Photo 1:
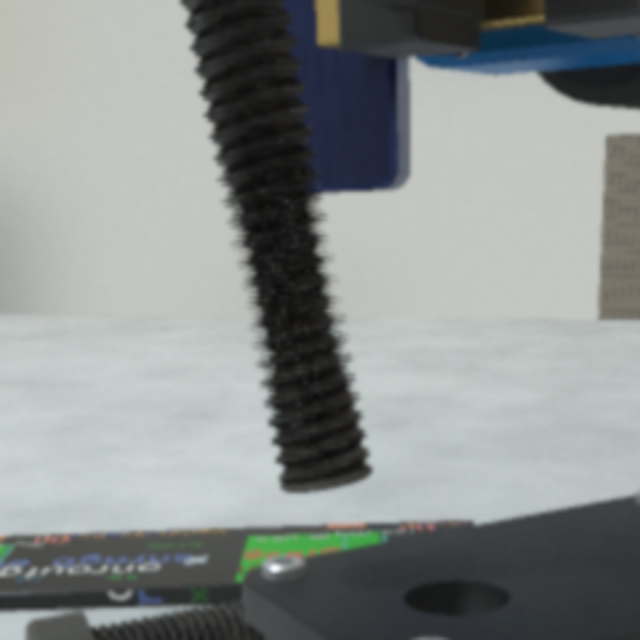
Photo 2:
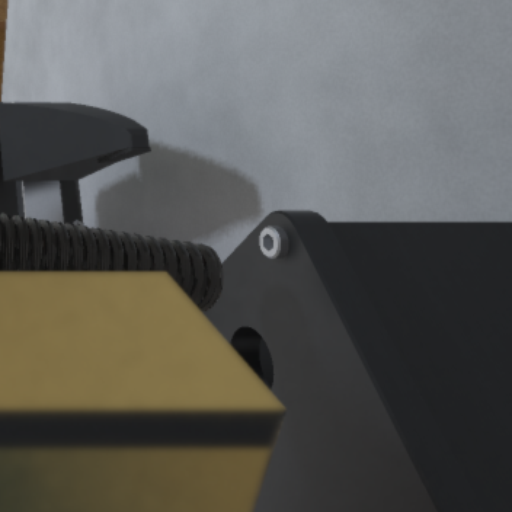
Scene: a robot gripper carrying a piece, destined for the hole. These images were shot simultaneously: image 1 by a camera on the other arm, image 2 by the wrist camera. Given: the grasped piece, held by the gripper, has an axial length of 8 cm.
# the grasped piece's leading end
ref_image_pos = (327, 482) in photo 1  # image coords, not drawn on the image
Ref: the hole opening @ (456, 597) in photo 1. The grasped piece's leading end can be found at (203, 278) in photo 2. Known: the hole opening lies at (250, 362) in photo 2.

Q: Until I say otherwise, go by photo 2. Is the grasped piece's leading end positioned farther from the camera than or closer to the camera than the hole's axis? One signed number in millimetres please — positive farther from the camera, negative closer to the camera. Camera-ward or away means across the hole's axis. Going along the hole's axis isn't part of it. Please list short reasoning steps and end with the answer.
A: Photo 2: tip at (203, 278), hole at (250, 362)
Photo 1: tip at (327, 482), hole at (456, 597)
Let g be the gap along the axis, d the offset away from photo 2's camera, and s the offset downward in photo 2
s ≈ -14.3 mm
In photo 2 it looks 4.7 mm out along the axis: 0.86 g + 0.51 d + 0.03 s = 4.7
In photo 1 it looks 14.1 mm out along the axis: 0.94 g - 0.32 d + 0.05 s = 14.1
Solving: g = 12.2 mm, d = -10.5 mm
Answer: -10.5
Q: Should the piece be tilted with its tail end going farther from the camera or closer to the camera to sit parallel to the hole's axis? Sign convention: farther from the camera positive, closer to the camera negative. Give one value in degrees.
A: 4
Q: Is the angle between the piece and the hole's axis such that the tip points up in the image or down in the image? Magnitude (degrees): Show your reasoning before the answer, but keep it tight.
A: Tip at (203, 278)
30 mm back along its center line: (32, 252)
If it were straight, that would be at (28, 278)
The difference has a component of 25.2 px up in the image
At about 5.95 px/mm, that's 25.2 / 5.95 = 4.2 mm
Its tail end leans asin(4.2 / 30) = 8° that way, so its tip points down in the image
Answer: 8° down
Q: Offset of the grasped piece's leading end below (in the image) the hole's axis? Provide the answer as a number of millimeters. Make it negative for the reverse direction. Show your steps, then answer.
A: Tip at (203, 278), hole at (250, 362)
Gap along the axis ≈ 12.2 mm
Pushed straight in, it lands at (274, 278)
Its miss has a component of 84.7 px up in the image
Scale that way ≈ 5.93 px/mm
Offset = 84.7 / 5.93 = 14.3 mm
Answer: -14.3
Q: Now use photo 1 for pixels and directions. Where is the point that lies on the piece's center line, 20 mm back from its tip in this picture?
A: (295, 314)
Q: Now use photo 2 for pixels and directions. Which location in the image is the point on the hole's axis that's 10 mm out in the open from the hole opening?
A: (195, 362)
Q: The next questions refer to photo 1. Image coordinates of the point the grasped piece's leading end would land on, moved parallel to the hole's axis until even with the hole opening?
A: (331, 577)
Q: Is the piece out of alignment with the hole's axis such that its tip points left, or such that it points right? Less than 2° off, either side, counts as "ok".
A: Right
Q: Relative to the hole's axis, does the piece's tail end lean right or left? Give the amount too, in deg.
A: 8° left
